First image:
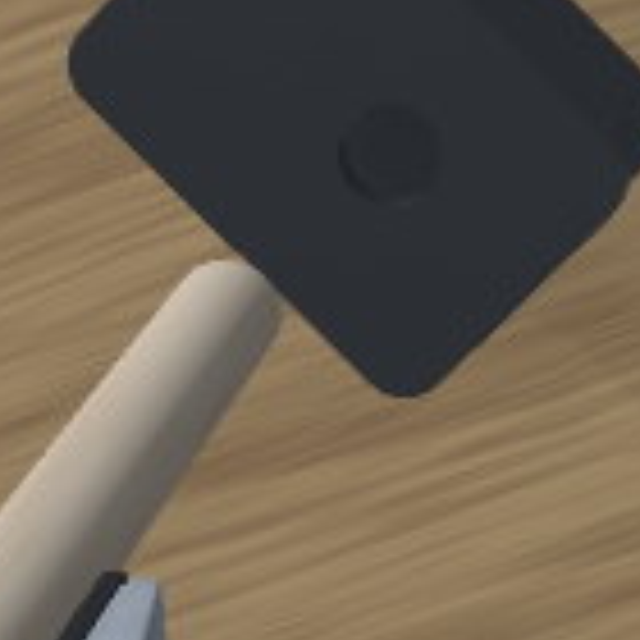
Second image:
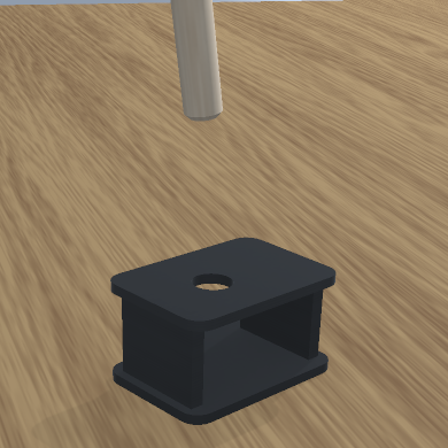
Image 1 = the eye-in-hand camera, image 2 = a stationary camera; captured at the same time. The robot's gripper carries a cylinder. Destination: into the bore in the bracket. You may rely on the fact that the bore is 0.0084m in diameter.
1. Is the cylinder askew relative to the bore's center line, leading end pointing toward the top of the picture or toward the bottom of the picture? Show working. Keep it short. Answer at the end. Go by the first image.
Leading end at (232, 304)
30 mm back along its center line: (65, 534)
If it were straight, that would be at (38, 469)
The difference has a component of 66.0 px toward the bottom of the picture
At about 17.63 px/mm, that's 66.0 / 17.63 = 3.7 mm
Its back end leans asin(3.7 / 30) = 7° that way, so its leading end points toward the top of the picture
=> up
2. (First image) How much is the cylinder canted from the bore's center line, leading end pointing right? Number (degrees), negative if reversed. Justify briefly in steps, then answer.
Leading end at (232, 304)
30 mm back along its center line: (65, 534)
If it were straight, that would be at (38, 469)
The difference has a component of 22.7 px right
At about 17.8 px/mm, that's 22.7 / 17.8 = 1.3 mm
Its back end leans asin(1.3 / 30) = 2° that way, so its leading end points left
=> -2
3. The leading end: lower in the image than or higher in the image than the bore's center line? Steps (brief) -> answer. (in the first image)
Leading end at (232, 304), bore at (389, 154)
Gap along the axis ≈ 32.1 mm
Pushed straight in, it lands at (375, 183)
Its miss has a component of 29.6 px toward the bottom of the picture
Scale that way ≈ 12.28 px/mm
Offset = 29.6 / 12.28 = 2.4 mm
=> lower
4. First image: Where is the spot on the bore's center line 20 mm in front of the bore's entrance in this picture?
(308, 221)
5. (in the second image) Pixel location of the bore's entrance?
(212, 281)
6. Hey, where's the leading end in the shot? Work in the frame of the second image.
(203, 116)
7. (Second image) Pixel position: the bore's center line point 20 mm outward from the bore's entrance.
(215, 183)
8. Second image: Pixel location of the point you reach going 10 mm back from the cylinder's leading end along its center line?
(197, 61)
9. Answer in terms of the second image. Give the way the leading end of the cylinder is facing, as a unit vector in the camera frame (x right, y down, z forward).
[0.08, 0.85, 0.53]
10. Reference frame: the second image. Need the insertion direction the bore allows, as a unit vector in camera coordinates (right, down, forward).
[-0.04, 0.87, 0.49]
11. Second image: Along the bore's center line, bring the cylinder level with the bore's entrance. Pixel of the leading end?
(200, 278)
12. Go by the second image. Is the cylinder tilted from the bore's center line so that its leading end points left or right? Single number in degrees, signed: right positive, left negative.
7
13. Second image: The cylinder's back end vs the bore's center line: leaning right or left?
left
